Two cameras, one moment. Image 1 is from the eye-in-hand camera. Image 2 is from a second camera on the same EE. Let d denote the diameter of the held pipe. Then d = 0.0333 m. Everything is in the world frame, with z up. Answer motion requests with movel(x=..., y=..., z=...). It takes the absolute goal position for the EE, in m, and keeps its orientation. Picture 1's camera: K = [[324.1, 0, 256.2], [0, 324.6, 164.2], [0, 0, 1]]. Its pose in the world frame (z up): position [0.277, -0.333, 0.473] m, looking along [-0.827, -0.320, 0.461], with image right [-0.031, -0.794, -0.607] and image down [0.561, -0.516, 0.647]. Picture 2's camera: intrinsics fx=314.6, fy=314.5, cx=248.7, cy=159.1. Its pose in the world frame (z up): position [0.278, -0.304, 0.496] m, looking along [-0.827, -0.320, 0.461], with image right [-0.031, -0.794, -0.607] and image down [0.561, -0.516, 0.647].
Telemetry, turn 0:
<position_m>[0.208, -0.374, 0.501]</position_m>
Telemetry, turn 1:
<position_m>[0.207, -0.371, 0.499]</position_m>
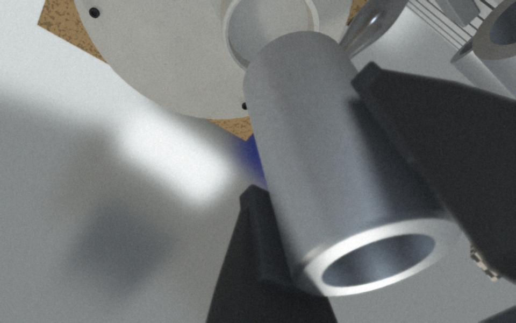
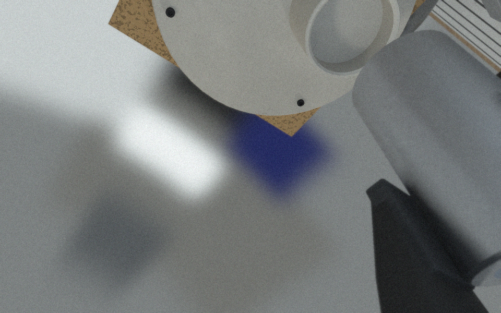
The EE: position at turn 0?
[0.208, -0.374, 0.501]

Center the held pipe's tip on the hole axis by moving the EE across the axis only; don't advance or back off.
movel(x=0.207, y=-0.369, z=0.499)
